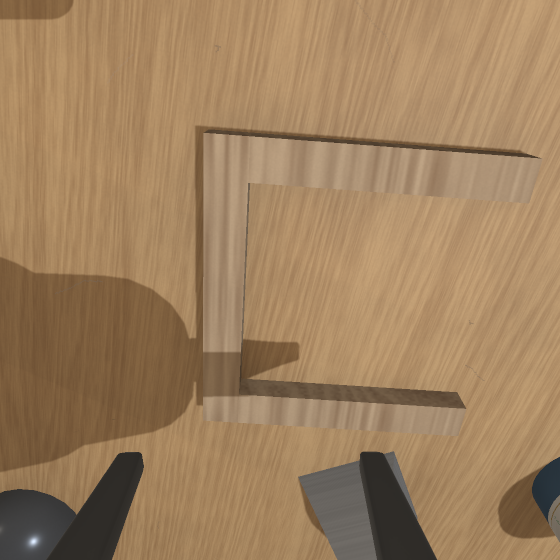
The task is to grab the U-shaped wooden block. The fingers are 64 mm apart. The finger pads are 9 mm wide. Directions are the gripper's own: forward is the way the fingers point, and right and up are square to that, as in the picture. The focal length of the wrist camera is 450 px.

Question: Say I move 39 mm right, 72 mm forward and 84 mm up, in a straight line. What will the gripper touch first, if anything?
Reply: The U-shaped wooden block

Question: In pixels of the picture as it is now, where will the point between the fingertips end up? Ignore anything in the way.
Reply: (362, 133)

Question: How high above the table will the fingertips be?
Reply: -10 mm
